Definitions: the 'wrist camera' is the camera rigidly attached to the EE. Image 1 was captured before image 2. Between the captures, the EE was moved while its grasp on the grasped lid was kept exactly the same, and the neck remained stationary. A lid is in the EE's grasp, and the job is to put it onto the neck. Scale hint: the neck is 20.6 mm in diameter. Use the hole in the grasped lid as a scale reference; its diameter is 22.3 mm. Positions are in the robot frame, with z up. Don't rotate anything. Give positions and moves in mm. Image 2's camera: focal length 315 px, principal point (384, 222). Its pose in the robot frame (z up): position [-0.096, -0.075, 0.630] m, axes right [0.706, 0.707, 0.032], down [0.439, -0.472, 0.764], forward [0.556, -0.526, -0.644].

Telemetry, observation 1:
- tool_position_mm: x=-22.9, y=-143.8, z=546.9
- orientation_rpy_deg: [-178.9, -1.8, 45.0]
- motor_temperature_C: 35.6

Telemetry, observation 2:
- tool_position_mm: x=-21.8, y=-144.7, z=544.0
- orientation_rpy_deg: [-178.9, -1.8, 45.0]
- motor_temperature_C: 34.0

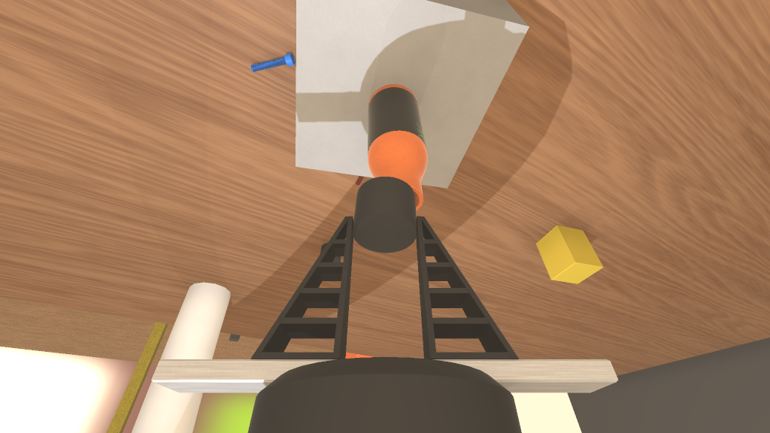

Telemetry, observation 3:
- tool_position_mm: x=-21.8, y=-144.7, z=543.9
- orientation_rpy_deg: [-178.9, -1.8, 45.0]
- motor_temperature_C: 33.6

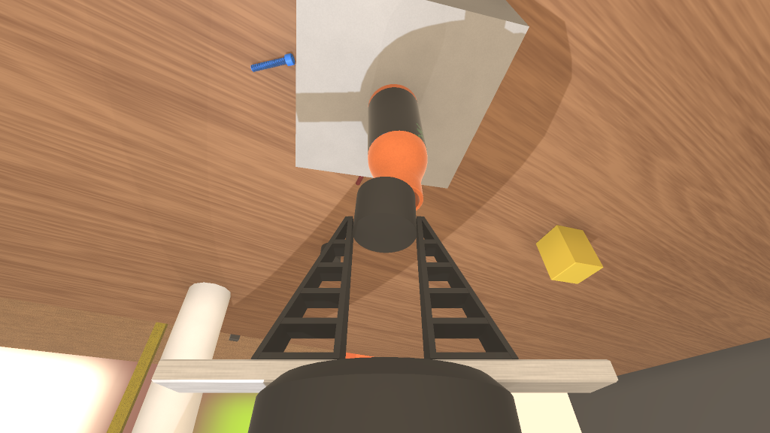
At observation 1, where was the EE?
x=-22.9, y=-143.8, z=546.9

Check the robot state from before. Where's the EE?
x=-21.8, y=-144.7, z=543.9

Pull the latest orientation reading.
[-178.9, -1.8, 45.0]
